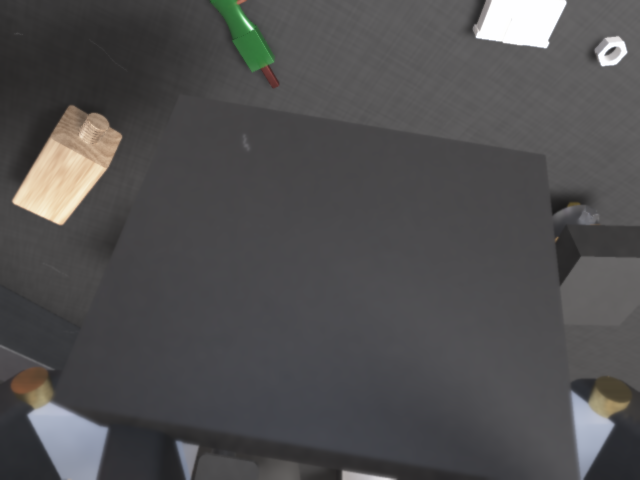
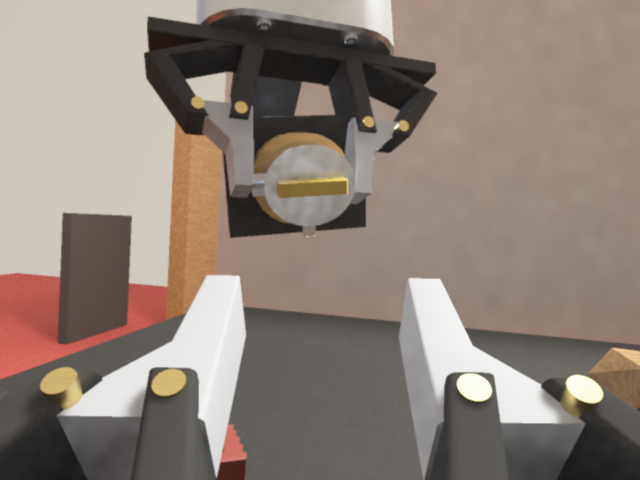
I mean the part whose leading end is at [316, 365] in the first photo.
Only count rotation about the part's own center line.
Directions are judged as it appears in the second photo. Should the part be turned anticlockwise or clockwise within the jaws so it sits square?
clockwise

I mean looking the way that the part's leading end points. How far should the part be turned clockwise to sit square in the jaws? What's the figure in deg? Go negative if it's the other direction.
-8

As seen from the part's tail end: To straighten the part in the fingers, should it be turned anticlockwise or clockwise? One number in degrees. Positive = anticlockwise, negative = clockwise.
8

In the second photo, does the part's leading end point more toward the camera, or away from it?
toward

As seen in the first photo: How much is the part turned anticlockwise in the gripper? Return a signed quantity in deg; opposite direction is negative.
-8
